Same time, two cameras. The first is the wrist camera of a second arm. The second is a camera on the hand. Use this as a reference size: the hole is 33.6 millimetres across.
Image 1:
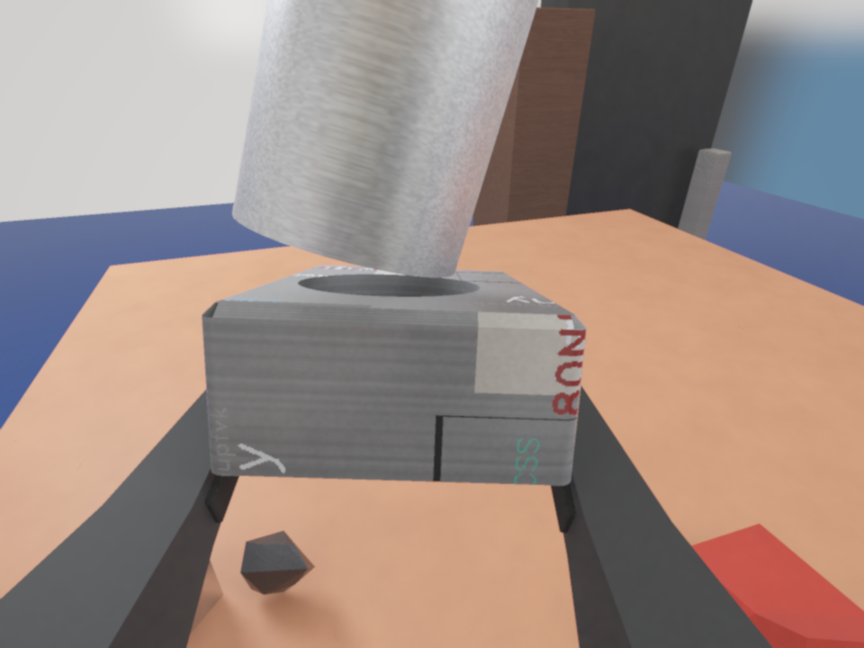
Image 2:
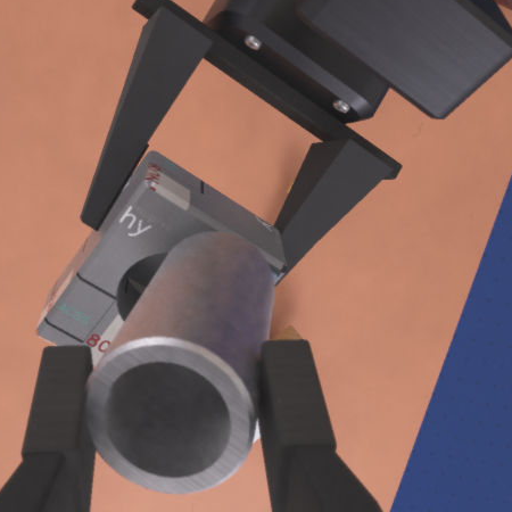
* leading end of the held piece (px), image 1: [350, 240]
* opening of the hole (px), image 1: [390, 283]
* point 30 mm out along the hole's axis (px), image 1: [394, 112]
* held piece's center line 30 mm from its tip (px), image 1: [401, 23]
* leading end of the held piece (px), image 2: [215, 287]
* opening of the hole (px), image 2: [171, 300]
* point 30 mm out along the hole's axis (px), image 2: [167, 364]
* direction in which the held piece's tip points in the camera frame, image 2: [0.18, -0.28, 0.94]
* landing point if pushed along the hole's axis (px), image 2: [215, 272]
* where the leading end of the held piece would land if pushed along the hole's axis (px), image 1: [350, 294]

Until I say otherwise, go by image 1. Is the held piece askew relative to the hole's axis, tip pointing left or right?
left

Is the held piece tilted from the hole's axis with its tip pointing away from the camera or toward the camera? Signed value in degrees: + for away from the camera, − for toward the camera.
7

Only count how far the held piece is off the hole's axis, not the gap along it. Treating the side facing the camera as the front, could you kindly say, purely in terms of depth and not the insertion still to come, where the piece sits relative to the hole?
In front of it

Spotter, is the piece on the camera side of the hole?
Yes

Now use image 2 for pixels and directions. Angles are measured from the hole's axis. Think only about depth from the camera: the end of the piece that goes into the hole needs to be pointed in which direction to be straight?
Toward the camera

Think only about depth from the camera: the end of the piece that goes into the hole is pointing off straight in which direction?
Away from the camera
